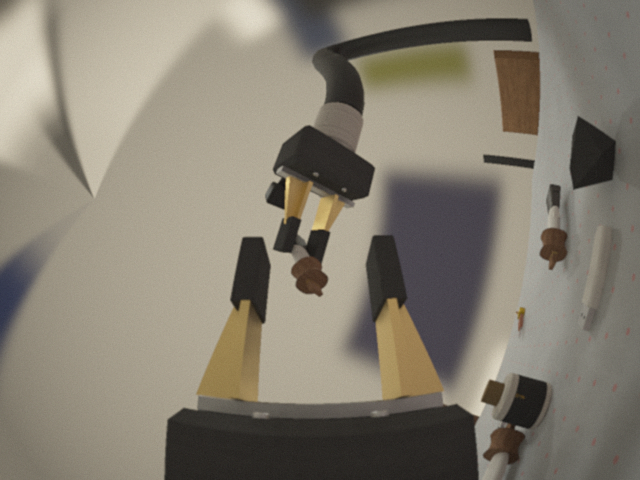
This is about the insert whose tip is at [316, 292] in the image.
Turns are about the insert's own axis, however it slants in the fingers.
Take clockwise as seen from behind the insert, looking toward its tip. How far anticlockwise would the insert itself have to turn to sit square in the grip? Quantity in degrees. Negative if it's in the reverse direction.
-18.8
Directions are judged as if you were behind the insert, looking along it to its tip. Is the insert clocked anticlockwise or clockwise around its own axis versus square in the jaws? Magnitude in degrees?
18.8° anticlockwise
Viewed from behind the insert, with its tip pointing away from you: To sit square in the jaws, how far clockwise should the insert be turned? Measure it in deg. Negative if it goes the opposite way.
+18.8
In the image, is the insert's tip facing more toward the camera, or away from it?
Toward
